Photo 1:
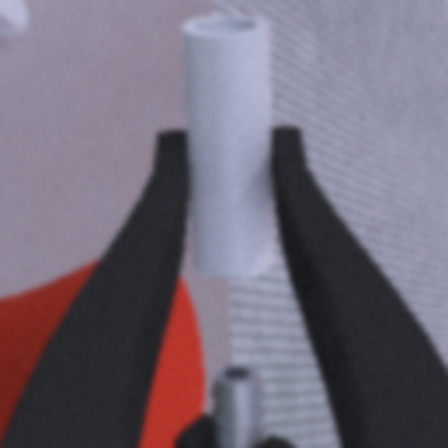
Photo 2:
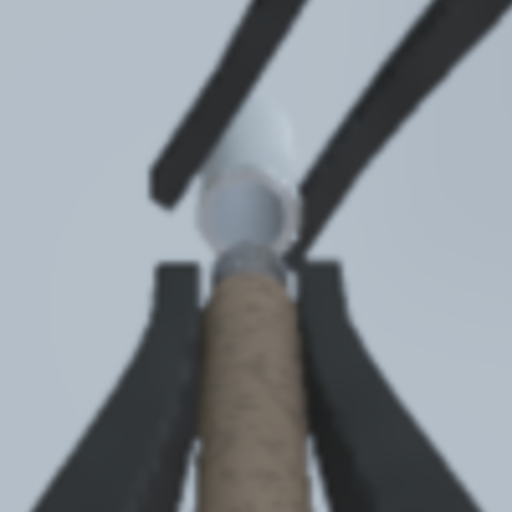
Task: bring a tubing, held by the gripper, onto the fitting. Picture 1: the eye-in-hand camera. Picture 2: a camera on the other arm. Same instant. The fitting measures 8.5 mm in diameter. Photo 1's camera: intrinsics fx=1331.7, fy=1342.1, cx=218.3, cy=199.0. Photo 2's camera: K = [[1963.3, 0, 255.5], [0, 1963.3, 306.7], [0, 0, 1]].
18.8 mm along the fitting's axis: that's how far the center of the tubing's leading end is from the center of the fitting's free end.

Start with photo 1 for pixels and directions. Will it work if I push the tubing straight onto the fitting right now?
Yes. It's lined up and straight, so guide it straight on.

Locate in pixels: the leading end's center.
[233, 263]

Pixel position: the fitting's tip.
[236, 373]

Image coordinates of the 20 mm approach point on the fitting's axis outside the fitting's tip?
[232, 255]

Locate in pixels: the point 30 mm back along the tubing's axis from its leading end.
[226, 70]

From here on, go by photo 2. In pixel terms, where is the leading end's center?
[248, 217]

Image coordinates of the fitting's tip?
[248, 269]

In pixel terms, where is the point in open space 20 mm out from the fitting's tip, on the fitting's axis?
[247, 215]

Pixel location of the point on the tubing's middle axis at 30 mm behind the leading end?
[246, 150]

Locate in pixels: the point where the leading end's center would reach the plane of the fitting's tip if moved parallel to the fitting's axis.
[249, 268]

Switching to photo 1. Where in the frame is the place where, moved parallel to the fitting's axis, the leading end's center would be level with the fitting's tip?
[237, 374]
